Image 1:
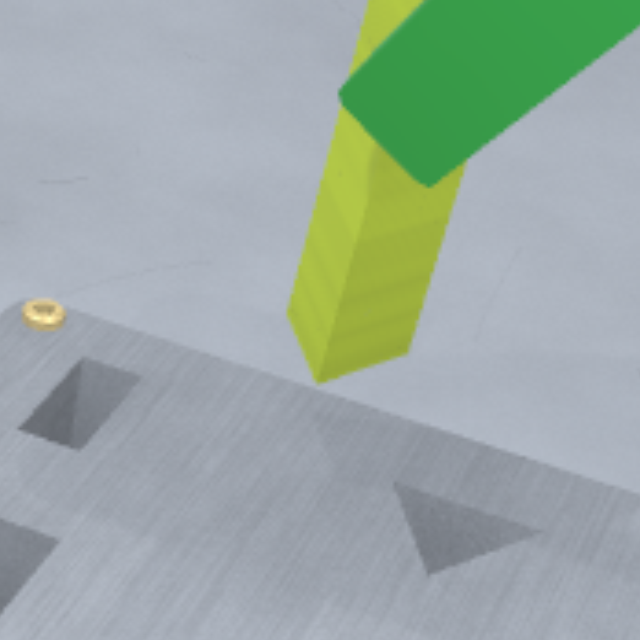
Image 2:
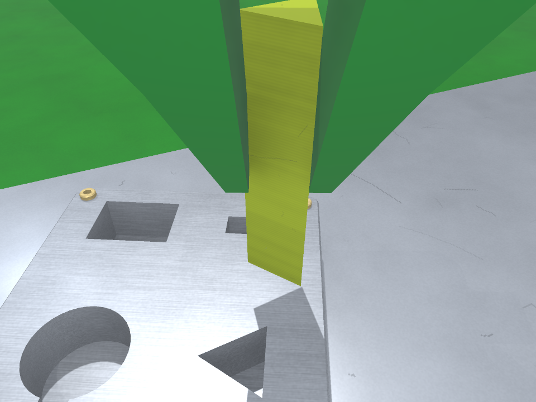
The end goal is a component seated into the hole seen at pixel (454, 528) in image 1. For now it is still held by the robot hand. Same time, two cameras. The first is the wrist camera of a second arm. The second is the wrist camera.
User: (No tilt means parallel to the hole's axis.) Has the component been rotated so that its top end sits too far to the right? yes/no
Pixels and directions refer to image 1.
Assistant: yes
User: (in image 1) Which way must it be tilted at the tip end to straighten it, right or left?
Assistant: right
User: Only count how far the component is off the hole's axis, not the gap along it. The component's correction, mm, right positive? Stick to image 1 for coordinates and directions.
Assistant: 18.9 mm
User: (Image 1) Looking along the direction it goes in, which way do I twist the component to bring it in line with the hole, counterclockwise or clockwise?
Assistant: Twist it 3° clockwise.
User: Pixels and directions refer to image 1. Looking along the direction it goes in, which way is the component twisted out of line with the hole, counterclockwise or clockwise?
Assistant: It's twisted 3° counterclockwise out of line.
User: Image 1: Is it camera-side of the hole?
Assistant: No.
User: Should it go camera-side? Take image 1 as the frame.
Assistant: Yes.
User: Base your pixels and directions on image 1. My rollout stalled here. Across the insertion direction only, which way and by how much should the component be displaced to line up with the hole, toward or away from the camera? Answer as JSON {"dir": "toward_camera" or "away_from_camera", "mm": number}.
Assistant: {"dir": "toward_camera", "mm": 12.3}
